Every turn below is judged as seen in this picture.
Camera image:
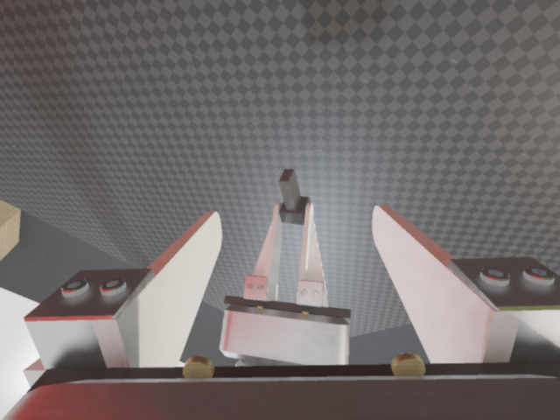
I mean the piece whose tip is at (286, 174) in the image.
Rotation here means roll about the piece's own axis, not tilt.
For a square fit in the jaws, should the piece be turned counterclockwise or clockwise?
counterclockwise
